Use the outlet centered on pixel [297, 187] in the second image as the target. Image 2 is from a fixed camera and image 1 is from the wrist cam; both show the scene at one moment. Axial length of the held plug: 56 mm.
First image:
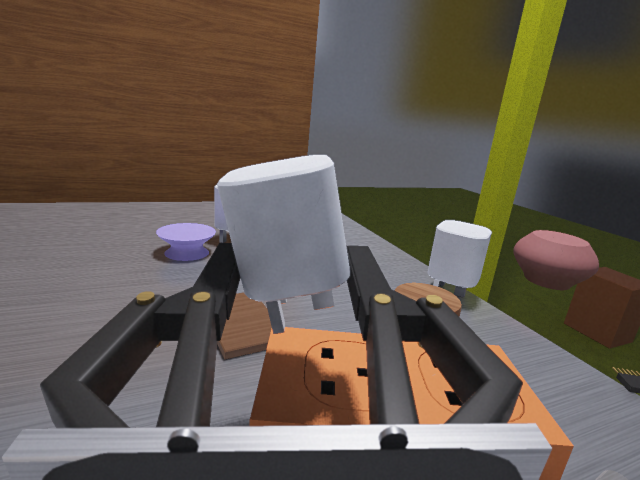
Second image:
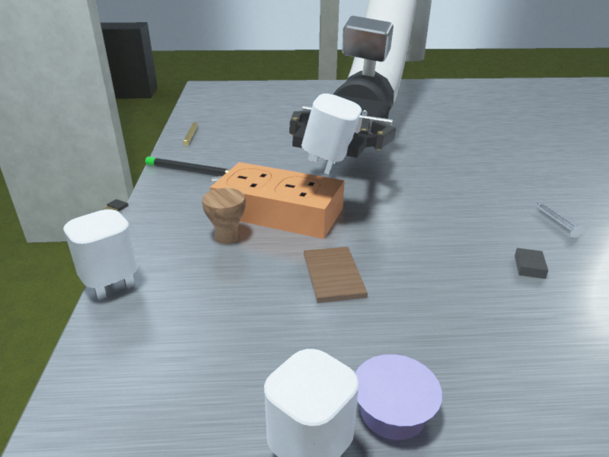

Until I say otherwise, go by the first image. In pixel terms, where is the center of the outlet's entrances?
[350, 371]
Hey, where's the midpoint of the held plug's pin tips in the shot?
[304, 310]
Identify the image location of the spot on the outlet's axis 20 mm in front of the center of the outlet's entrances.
[356, 329]
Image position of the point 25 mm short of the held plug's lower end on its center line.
[293, 250]
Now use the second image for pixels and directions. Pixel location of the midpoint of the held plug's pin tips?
[320, 163]
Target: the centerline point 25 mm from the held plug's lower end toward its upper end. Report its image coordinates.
[327, 138]
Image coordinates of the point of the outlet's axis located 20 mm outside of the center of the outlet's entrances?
[297, 167]
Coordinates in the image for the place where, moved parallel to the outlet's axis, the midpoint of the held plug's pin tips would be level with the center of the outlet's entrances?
[319, 190]
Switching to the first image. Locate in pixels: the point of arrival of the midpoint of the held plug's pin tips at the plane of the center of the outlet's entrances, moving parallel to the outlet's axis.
[299, 368]
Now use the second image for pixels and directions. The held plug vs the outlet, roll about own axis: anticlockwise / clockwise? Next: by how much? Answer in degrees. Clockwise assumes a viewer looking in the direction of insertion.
4° anticlockwise
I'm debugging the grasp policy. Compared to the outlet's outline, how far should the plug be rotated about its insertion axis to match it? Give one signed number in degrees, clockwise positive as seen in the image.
4°
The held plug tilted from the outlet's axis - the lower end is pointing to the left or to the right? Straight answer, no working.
left
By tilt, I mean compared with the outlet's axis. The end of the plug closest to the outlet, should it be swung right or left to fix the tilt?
It should be swung right.
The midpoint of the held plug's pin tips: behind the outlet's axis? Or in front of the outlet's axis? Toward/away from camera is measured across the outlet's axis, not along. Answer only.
in front
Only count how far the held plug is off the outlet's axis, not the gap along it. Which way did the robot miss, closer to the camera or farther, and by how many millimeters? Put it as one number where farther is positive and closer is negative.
-6.2 mm
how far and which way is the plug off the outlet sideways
20.2 mm right
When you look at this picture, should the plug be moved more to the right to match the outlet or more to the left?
left
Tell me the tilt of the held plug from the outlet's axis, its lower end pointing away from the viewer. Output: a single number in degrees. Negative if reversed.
5
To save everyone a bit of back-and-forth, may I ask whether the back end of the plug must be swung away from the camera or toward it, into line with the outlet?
Away
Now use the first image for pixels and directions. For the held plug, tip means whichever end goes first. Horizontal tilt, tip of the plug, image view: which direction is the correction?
Left
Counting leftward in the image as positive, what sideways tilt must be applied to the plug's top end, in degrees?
-15°
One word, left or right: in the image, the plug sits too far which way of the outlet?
left
